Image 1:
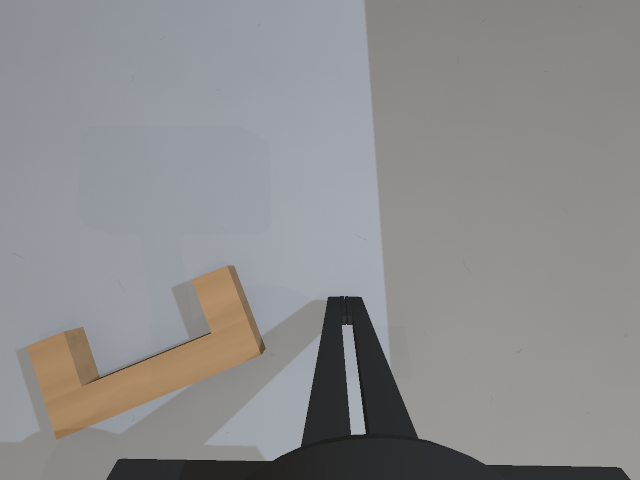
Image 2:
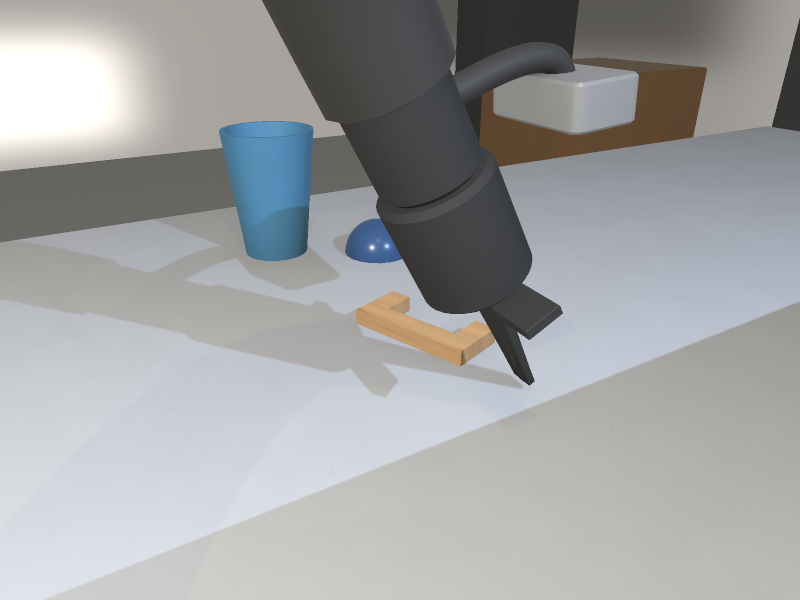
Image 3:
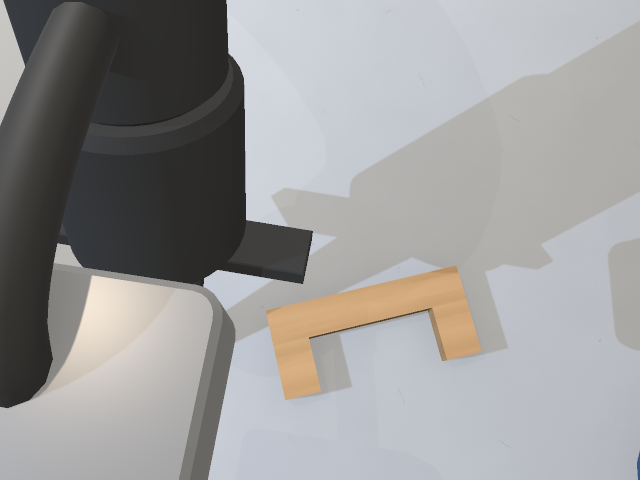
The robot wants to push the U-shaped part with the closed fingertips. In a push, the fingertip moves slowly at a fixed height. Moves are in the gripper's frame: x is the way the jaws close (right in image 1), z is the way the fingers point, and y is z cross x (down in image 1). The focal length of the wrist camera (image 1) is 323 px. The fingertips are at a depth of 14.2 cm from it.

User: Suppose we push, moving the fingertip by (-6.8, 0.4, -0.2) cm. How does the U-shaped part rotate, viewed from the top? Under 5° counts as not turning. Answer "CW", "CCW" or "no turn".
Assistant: CCW

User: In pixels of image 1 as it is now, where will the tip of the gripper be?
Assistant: (189, 308)
